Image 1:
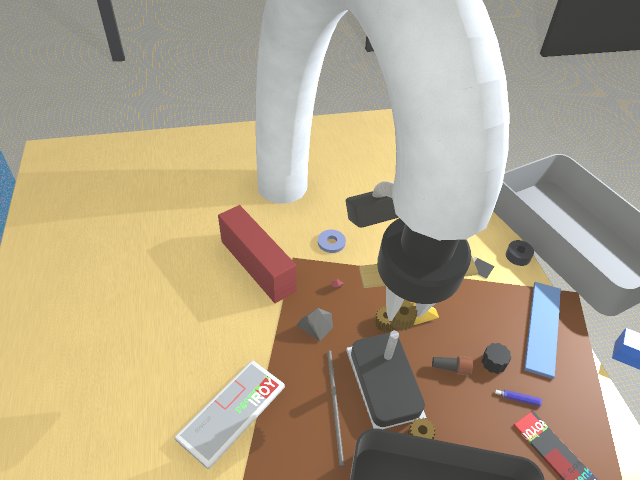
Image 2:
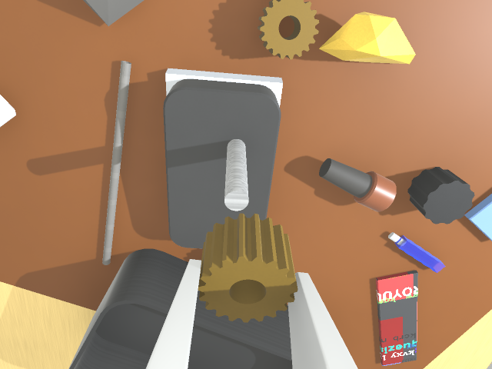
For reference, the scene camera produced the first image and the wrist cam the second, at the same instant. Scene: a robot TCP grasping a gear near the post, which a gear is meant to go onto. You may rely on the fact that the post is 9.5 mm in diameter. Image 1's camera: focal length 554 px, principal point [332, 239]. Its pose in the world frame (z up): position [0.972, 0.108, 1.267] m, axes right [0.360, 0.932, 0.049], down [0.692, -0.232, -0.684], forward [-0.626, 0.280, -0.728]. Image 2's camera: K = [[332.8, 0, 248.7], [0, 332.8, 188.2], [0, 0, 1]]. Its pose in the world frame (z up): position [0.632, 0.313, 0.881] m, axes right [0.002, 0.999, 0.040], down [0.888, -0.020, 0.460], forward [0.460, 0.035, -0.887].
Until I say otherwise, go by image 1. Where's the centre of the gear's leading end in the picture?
[401, 319]
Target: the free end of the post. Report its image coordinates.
[394, 334]
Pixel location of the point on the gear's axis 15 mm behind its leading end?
[403, 311]
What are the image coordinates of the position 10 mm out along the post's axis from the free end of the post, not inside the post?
[396, 329]
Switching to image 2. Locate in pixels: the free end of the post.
[236, 201]
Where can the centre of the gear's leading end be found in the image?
[246, 247]
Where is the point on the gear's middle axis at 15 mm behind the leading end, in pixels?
[247, 284]
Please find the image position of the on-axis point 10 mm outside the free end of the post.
[236, 216]
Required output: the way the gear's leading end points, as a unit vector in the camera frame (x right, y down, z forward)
[-0.02, -0.55, 0.83]
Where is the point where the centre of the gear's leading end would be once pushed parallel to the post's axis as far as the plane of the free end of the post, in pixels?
[244, 198]
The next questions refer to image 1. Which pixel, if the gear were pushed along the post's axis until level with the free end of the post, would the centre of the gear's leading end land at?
[397, 332]
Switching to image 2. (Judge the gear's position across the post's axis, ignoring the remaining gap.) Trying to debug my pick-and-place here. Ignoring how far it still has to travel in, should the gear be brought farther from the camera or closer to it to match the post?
Farther
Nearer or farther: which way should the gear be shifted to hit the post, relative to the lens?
Farther
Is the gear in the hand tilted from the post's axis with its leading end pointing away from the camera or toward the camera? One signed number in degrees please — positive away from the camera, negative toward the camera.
-2
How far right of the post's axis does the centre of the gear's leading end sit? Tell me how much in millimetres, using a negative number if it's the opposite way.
3
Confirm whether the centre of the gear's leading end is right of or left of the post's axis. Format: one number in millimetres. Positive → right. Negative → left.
3
